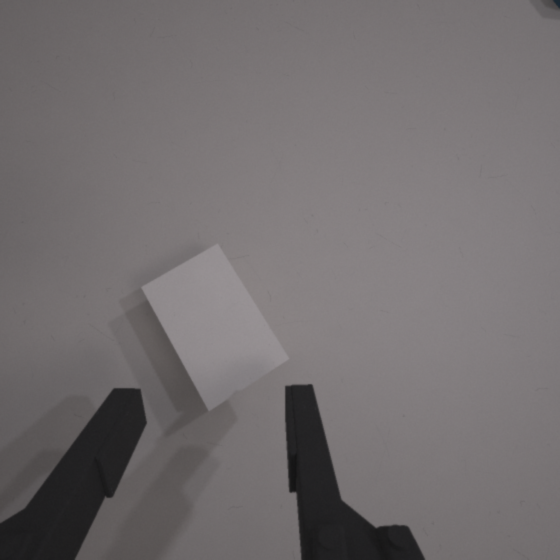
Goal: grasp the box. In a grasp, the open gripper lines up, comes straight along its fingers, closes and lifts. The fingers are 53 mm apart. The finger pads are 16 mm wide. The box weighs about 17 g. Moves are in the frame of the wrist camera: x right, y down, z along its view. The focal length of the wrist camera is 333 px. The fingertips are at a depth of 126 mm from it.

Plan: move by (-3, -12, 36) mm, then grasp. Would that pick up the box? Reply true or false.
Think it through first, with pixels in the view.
Open fingertips: (168, 353) and (278, 351)
Their height above the table: 14 mm
Way in: a finger hits the box at (279, 364).
Answer: false
